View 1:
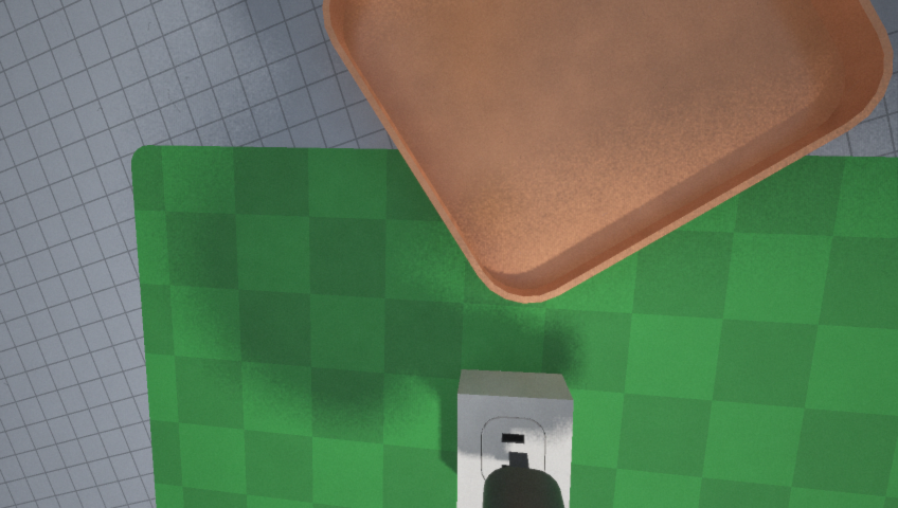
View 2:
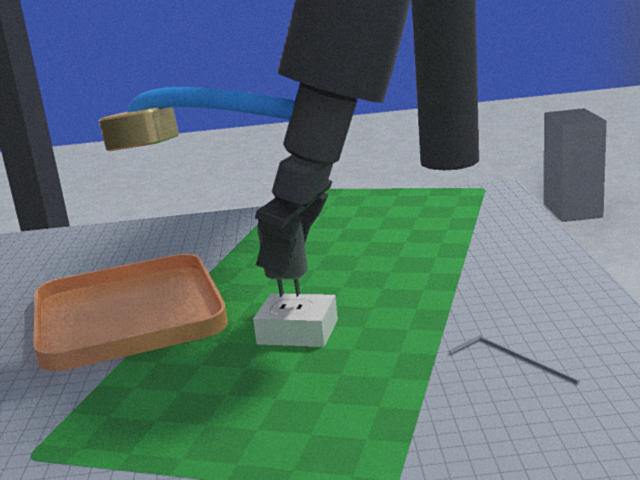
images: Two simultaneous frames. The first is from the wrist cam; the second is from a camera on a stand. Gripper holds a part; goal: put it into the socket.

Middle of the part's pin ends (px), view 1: (517, 470)
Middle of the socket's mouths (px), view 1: (512, 454)
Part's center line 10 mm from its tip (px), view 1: (519, 492)
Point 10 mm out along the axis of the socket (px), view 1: (514, 473)
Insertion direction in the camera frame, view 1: [0.11, -0.12, 0.99]
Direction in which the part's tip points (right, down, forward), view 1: [0.13, -0.09, 0.99]
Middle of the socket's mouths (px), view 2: (291, 306)
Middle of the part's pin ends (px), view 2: (290, 295)
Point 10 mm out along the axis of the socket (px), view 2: (289, 294)
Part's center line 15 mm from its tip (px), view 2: (287, 276)
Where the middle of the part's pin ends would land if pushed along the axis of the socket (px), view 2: (291, 305)
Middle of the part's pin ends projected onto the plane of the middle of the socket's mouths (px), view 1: (515, 453)
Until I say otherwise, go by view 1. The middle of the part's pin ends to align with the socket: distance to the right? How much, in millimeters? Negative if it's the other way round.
-1.1
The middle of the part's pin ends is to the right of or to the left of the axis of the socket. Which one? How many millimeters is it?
Right, 1.1 mm
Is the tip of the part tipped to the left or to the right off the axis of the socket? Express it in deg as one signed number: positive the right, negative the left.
1
